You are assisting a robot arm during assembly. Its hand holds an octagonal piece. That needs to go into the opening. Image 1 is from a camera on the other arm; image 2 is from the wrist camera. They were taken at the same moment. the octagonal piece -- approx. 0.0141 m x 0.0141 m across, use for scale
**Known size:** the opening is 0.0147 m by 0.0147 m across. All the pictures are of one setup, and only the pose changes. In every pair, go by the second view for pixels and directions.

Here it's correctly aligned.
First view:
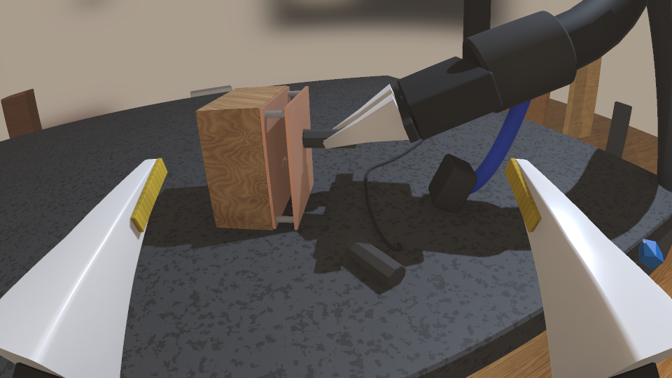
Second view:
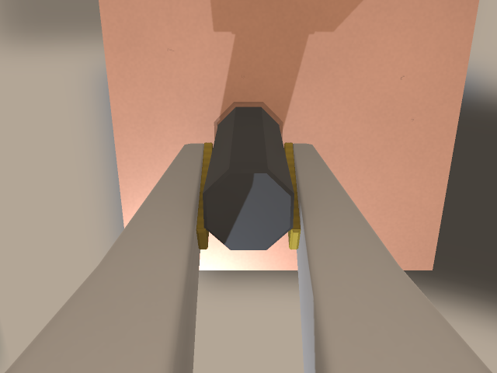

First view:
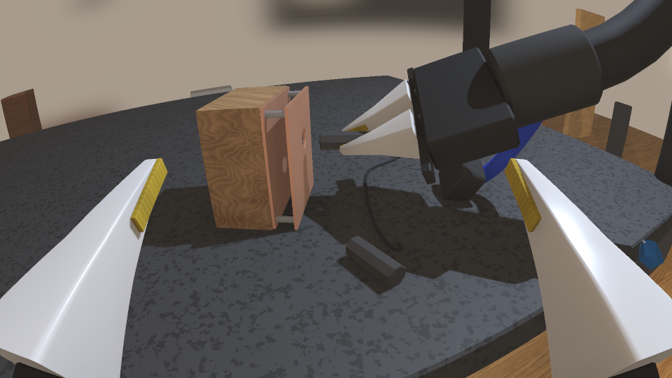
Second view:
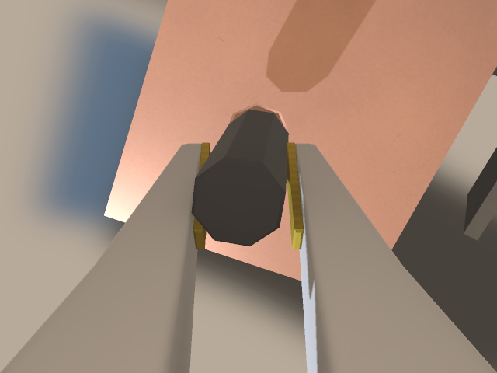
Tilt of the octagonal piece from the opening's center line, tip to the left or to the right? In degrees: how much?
4.9 degrees right
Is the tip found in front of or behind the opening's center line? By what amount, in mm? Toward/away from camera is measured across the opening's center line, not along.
2.7 mm in front
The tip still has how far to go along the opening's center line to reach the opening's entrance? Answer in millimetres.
12.5 mm

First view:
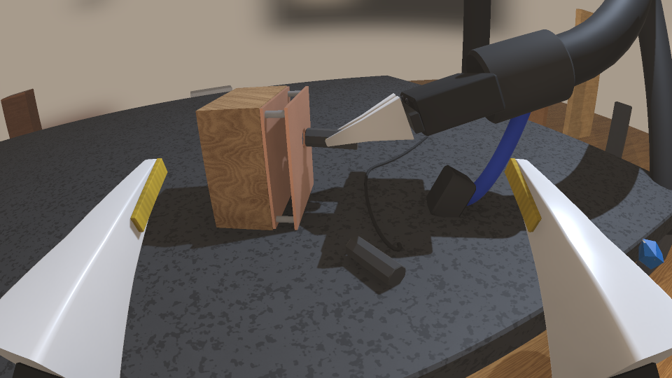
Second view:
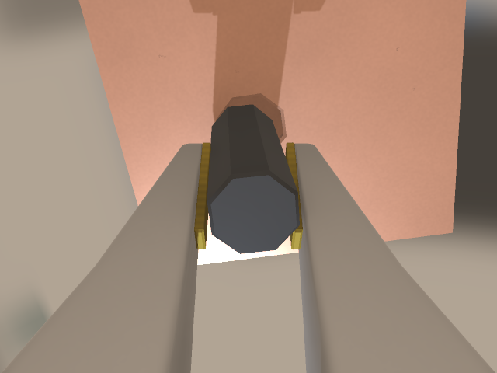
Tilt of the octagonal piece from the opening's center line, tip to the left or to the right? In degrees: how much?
2.5 degrees left
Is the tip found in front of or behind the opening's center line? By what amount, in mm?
0.9 mm behind
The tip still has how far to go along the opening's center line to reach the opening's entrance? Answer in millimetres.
1.5 mm

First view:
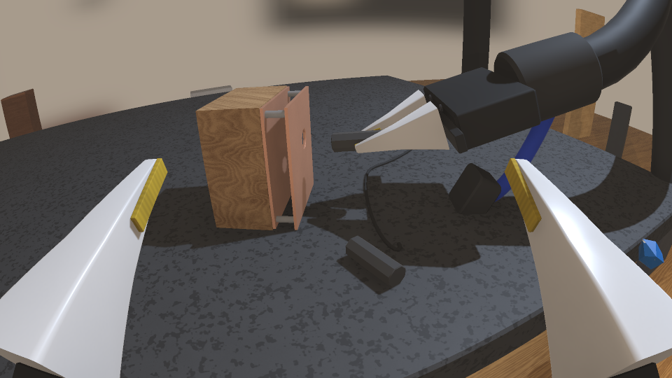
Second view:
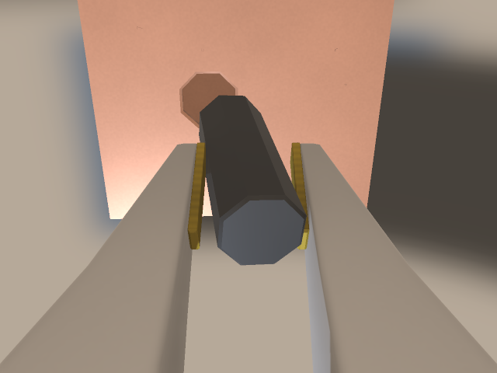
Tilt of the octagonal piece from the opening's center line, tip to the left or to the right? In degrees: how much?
5.3 degrees left
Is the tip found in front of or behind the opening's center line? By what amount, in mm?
1.5 mm in front
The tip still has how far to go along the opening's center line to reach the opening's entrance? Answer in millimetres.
23.8 mm
